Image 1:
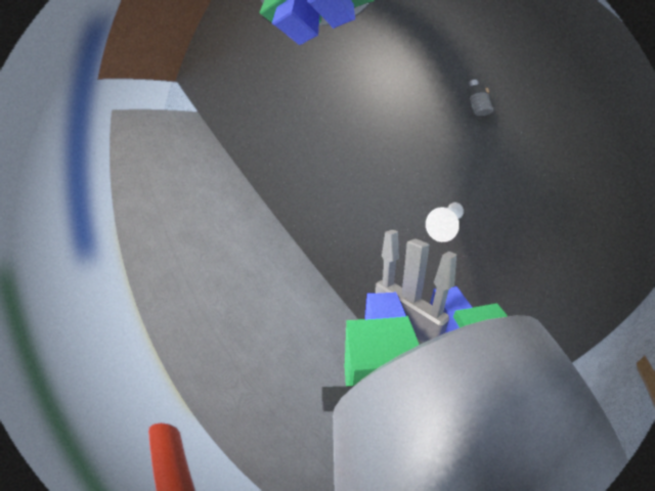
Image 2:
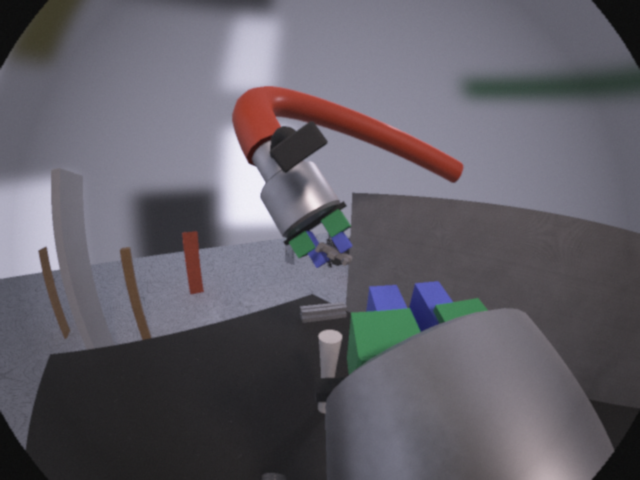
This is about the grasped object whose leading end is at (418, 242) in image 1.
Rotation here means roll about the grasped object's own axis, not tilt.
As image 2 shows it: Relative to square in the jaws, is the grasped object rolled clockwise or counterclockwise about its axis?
counterclockwise
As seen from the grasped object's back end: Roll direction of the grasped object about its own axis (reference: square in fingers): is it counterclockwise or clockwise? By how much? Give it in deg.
clockwise, 31.4°
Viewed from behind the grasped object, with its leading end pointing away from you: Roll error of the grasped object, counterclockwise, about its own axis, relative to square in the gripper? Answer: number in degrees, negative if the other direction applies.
-31.4
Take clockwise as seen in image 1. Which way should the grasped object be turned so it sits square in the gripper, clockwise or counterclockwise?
clockwise
